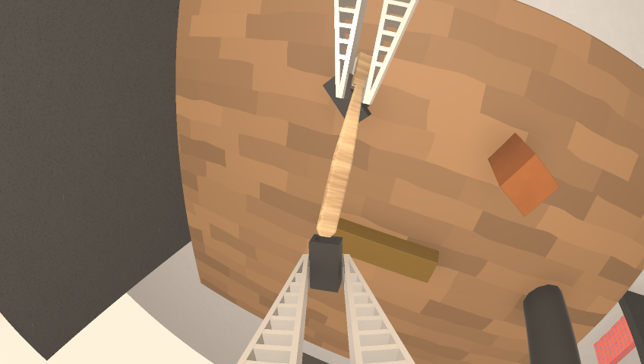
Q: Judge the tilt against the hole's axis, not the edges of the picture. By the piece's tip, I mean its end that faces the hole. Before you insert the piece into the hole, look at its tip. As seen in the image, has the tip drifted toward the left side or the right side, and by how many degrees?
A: The left side, 13 degrees
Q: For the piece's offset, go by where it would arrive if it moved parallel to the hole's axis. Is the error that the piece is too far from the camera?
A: No
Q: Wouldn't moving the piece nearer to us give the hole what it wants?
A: No
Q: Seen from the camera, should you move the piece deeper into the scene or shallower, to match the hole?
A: Deeper
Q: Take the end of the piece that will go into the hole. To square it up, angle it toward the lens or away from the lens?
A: Away from the lens
